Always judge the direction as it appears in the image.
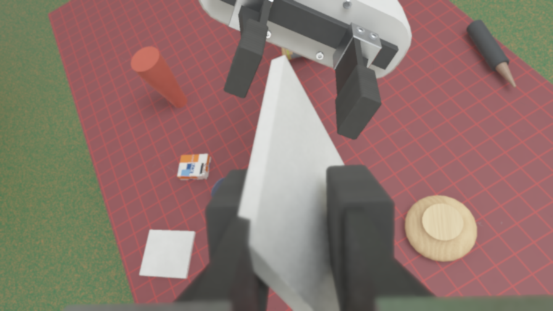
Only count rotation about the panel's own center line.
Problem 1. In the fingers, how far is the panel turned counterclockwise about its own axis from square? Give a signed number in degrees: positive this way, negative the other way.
23
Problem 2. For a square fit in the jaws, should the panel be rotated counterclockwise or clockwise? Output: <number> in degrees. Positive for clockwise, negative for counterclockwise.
23
